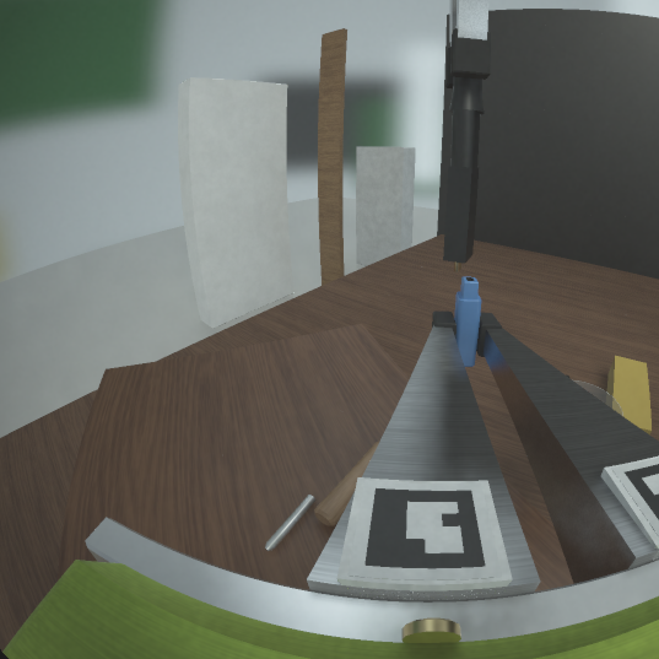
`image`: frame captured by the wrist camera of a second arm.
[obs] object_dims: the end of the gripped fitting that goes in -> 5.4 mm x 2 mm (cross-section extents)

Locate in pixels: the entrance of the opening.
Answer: [470, 279]
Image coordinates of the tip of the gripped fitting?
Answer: [457, 270]
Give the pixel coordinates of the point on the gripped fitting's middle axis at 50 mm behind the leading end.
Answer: [465, 133]
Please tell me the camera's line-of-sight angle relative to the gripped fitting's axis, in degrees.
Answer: 72°
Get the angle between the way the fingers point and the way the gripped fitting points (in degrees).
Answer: 0°
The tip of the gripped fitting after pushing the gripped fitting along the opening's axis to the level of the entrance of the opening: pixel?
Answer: [457, 272]
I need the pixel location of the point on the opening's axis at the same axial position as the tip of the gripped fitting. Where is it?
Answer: [470, 276]
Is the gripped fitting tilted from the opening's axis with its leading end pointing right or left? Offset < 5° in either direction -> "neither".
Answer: neither
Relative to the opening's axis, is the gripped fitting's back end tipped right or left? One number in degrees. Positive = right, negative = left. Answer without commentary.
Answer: 1
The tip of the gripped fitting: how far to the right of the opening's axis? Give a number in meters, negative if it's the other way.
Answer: -0.0048
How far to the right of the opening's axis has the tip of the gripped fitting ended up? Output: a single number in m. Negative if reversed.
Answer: -0.0048
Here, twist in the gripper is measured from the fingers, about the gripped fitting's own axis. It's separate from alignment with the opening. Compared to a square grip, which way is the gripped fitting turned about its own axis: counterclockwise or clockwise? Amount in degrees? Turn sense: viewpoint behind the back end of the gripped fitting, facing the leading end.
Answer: Hard to tell from this view: probably between 37° clockwise and 3° counterclockwise. A closer look or another angle would help.
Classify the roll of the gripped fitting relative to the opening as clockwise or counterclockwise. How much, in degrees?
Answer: Can't tell exactly from this view: somewhere between 50° clockwise and 10° clockwise. I'd look again from closer, or from another side.
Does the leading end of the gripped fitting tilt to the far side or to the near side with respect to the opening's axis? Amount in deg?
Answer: Far side, 7°
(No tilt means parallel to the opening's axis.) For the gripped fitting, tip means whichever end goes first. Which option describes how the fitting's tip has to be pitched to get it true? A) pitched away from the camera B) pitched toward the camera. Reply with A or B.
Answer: B
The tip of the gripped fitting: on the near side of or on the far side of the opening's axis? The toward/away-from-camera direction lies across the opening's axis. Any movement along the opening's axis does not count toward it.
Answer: Far side
